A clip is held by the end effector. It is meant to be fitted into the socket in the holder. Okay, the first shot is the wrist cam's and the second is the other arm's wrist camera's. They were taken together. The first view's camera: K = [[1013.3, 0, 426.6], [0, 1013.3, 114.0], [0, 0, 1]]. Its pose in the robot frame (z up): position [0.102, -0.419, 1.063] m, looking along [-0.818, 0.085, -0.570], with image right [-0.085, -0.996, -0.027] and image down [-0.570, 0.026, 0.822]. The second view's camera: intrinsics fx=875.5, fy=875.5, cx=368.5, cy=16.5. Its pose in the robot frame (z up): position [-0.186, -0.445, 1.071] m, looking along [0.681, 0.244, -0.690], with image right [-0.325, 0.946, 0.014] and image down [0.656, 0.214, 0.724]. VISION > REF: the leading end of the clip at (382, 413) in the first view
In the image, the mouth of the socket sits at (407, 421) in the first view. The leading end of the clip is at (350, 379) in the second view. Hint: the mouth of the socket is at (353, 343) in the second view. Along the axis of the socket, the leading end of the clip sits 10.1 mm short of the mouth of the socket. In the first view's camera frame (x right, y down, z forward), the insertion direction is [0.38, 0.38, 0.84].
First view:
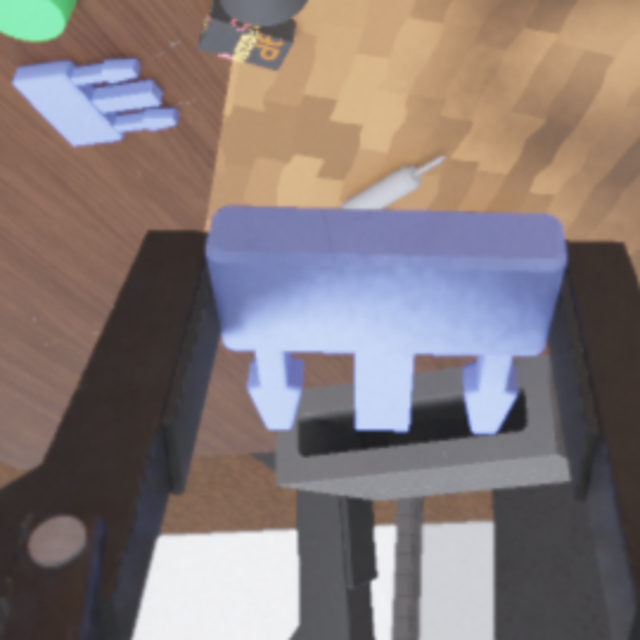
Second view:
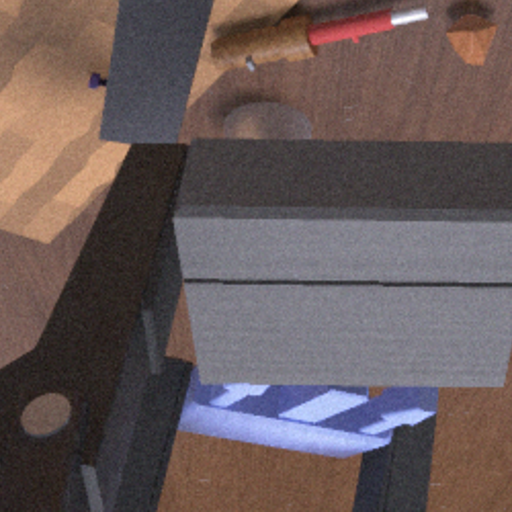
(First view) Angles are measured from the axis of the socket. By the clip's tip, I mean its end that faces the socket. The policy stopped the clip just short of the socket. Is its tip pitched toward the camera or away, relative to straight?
Its tip is pitched away from the camera.
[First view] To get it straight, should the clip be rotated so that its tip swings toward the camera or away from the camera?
Toward the camera
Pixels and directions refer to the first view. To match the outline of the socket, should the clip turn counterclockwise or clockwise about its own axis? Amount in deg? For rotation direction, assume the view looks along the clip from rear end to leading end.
0.0°
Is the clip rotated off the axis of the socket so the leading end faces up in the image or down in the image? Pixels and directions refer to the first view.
down
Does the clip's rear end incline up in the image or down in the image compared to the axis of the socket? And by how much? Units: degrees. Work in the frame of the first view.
up, 25.9°
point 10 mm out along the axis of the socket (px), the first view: (380, 413)
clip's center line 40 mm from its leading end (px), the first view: (387, 254)
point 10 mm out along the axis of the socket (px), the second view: (352, 378)
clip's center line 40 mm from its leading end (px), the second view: (266, 418)
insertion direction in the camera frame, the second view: [0.02, -0.81, -0.59]
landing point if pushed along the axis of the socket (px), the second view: (350, 344)
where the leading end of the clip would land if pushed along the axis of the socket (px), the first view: (409, 422)
